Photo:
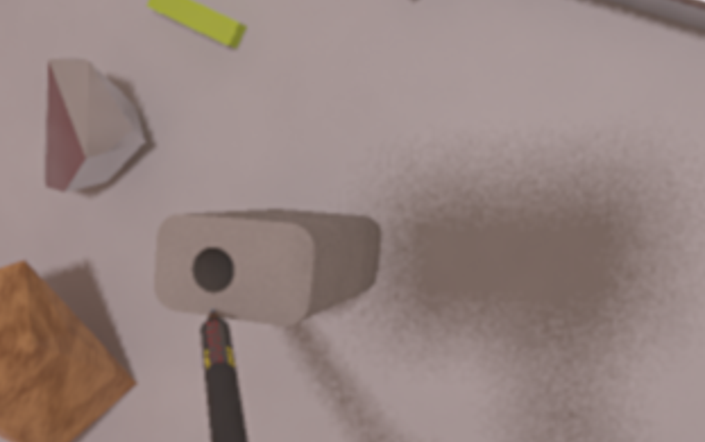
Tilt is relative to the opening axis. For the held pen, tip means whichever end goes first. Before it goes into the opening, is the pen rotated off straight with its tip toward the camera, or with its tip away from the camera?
It's rotated with its tip away from the camera.
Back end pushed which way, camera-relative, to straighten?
Away from the camera.
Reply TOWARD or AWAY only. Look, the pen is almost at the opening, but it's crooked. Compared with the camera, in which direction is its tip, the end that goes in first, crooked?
AWAY
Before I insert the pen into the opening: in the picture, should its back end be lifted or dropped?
Lifted
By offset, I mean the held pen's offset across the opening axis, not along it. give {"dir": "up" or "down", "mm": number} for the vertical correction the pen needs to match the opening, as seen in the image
{"dir": "up", "mm": 9.3}
